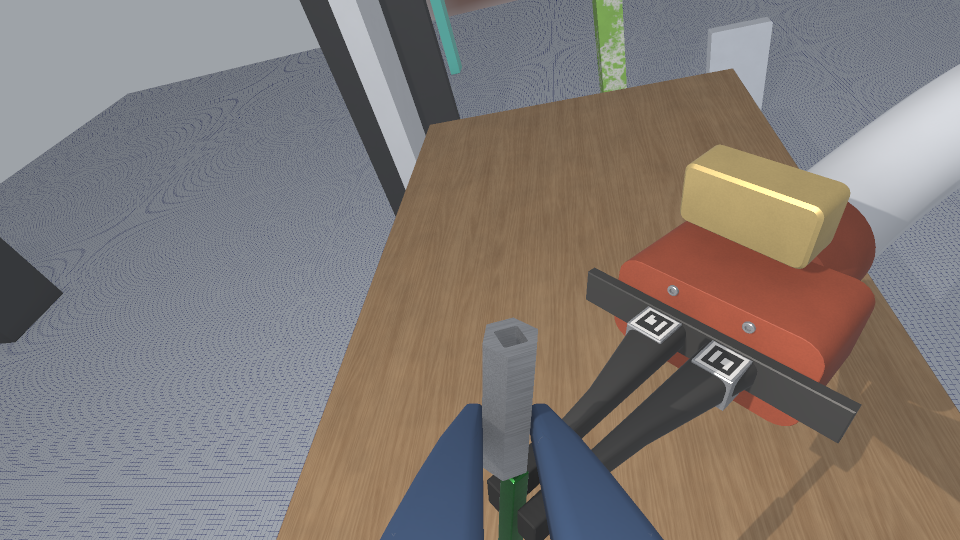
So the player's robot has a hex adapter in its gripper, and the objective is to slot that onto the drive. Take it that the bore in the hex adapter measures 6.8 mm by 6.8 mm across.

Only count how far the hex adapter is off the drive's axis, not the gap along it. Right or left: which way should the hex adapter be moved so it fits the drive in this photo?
right
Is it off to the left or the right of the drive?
left
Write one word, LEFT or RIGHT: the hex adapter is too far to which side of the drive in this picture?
LEFT
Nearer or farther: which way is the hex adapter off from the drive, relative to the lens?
Farther
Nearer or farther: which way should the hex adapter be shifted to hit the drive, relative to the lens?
Nearer
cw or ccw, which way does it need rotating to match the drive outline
ccw
